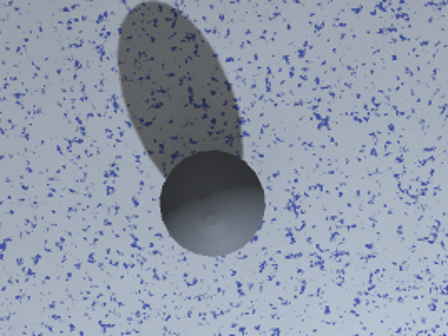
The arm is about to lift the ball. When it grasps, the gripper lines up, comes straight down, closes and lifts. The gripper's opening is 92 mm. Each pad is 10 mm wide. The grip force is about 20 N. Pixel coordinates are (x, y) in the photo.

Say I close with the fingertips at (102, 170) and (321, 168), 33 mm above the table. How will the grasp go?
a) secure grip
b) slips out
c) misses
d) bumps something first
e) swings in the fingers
b
